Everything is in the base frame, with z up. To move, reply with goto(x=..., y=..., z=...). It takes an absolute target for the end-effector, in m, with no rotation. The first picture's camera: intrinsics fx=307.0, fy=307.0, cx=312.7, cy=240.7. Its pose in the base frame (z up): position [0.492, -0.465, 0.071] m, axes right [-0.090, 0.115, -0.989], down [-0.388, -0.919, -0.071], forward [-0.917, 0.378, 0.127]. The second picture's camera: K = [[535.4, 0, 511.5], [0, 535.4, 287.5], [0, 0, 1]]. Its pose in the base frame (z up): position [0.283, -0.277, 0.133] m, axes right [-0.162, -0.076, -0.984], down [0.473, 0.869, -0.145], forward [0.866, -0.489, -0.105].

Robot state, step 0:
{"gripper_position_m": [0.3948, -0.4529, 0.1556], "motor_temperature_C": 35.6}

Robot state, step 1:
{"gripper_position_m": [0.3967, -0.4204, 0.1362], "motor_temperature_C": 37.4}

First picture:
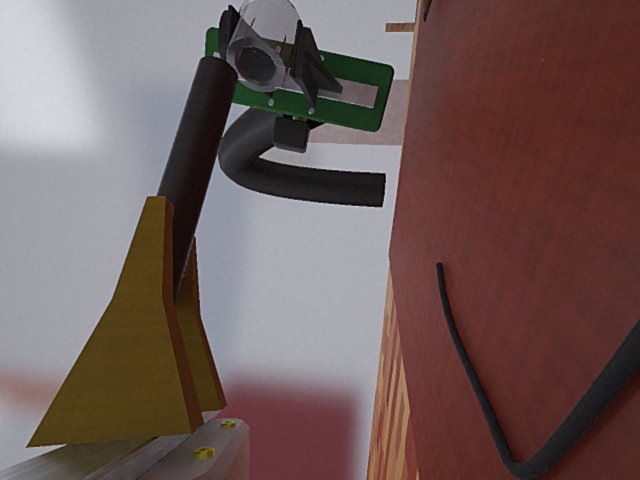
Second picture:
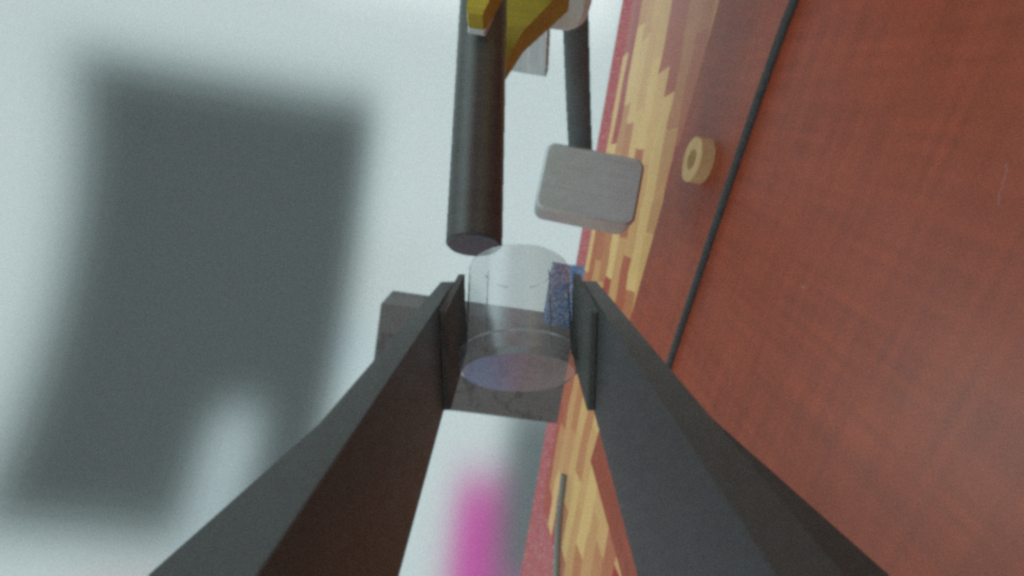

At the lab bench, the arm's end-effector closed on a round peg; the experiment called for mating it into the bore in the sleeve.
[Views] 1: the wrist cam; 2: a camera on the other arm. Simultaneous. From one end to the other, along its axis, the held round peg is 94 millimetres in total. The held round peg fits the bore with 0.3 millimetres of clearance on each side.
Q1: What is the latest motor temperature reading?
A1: 37.4 C
